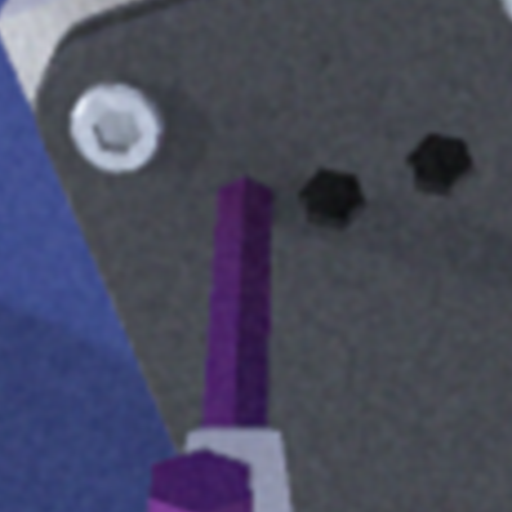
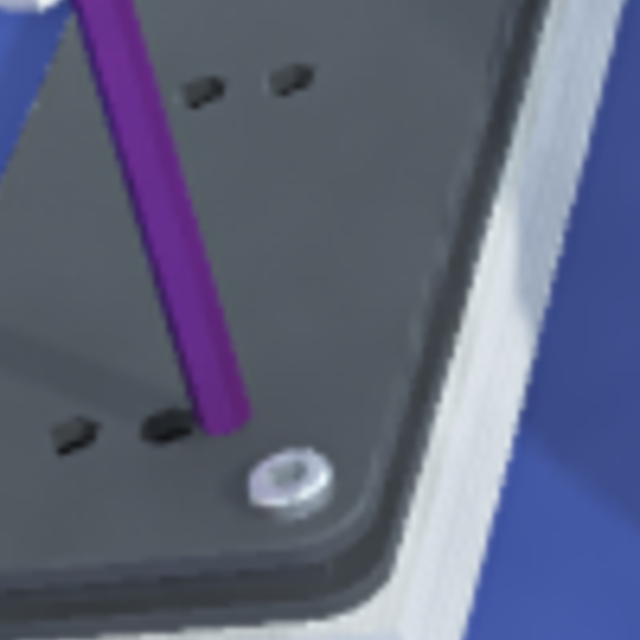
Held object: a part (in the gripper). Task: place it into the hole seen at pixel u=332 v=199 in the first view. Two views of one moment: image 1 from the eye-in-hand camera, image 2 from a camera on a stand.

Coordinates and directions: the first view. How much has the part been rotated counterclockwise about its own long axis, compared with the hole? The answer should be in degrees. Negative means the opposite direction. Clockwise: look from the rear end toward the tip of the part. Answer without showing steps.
-19.5

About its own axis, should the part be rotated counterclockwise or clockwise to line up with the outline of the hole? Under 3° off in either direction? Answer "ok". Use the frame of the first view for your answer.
Counterclockwise

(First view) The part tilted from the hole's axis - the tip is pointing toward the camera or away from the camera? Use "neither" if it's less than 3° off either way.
Toward

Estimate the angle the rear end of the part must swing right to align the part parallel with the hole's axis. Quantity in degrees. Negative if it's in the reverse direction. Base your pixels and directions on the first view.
-3.0

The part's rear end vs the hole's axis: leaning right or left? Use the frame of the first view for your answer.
Right
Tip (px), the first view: (245, 201)
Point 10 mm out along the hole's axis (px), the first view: (328, 261)
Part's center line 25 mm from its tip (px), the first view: (235, 417)
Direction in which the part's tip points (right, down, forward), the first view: [0.00, -0.62, 0.78]
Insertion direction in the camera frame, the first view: [0.04, -0.53, 0.85]
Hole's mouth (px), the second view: (167, 426)
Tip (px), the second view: (225, 423)
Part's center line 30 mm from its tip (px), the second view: (115, 46)
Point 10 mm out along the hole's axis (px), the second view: (127, 315)
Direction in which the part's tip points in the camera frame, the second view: [0.31, 0.84, 0.46]
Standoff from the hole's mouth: 1.3 mm
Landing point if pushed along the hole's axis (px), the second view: (230, 438)
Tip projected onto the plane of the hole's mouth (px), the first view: (246, 193)
